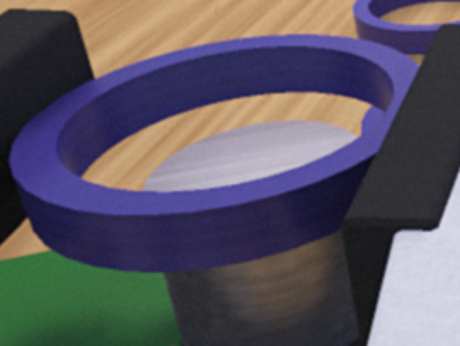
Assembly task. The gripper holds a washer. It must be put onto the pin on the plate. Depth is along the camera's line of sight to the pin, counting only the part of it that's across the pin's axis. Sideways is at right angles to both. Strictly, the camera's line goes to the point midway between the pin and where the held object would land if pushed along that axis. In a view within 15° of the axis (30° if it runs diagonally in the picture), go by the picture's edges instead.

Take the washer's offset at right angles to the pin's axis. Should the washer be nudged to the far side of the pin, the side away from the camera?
No
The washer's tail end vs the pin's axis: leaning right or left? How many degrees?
0 degrees
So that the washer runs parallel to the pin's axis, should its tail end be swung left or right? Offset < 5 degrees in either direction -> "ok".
ok
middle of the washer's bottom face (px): (247,159)
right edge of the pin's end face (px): (363,145)
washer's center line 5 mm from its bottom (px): (238,121)
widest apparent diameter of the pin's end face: 226 px
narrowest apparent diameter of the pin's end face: 98 px
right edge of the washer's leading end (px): (428,119)
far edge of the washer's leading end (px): (232,87)
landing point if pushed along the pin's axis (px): (249,167)
